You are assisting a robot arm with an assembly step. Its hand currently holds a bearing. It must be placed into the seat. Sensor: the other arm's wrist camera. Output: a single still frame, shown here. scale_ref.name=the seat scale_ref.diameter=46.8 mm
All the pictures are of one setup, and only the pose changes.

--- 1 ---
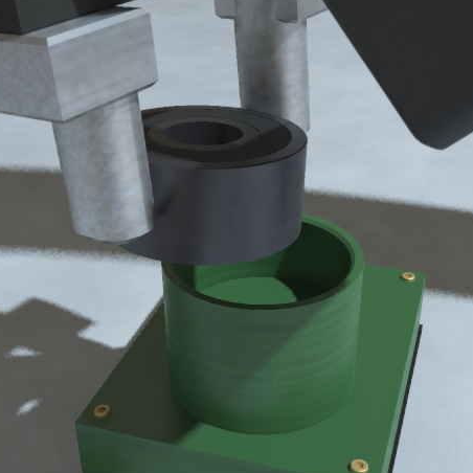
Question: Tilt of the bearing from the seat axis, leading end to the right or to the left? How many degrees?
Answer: 2.4° left
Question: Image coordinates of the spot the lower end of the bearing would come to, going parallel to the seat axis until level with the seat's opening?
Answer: (205, 285)

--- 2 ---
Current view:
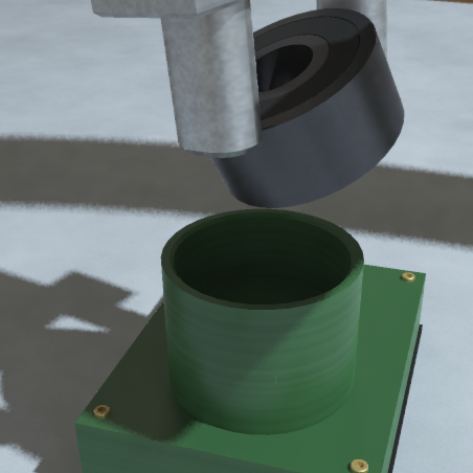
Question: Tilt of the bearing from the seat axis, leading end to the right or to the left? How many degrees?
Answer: 23.2° right
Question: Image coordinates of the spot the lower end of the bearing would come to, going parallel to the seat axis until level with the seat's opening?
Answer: (306, 254)
